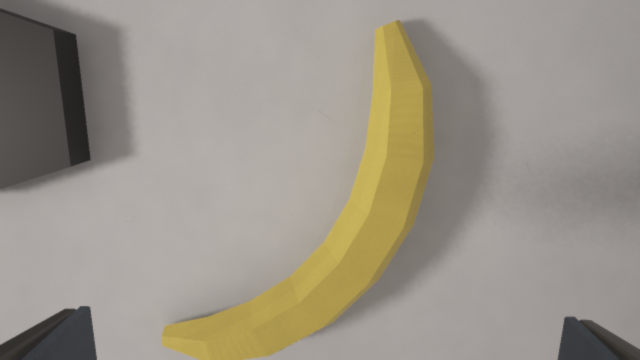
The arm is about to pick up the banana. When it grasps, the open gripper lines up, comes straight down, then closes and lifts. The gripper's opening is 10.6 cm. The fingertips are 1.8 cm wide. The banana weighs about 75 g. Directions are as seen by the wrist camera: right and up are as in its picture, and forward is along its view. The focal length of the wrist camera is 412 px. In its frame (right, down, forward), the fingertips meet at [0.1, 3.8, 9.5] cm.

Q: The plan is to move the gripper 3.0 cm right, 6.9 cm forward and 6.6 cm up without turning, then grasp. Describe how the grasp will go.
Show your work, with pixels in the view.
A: Open fingertips: [265, 107] and [533, 110]
Their height above the table: 0.9 cm
Way in: clear.
The fingers overlap it by 1.4 cm from their tips.
Width at the pads: 2.5 cm
Once gripped, the pads press on it about 5° from head-on.
Weight: about 75 g
Center of mass: [330, 245], 6.5 cm horizontally from the middle of where it's gripped
The pads can hold that.
Answer: It's held firmly, and lifts cleanly.

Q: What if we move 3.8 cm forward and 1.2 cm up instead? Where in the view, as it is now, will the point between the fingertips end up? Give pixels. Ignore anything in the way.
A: [323, 261]

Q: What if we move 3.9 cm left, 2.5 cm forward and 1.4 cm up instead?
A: [190, 260]

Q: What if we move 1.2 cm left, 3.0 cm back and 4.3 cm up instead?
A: [252, 149]

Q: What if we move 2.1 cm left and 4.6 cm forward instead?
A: [261, 291]

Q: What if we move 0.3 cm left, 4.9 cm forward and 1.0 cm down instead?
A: [314, 317]

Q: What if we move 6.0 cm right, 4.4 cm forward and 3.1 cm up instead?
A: [502, 201]
